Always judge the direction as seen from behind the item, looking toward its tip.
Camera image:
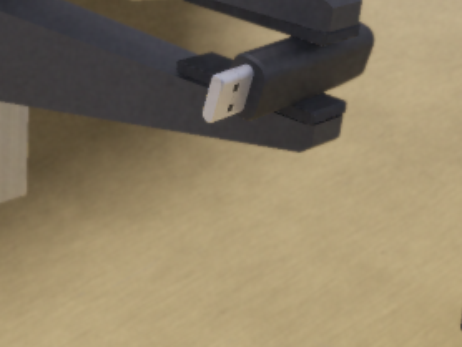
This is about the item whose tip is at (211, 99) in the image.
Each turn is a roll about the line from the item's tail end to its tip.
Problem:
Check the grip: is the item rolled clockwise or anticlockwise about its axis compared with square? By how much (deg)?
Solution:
12° anticlockwise
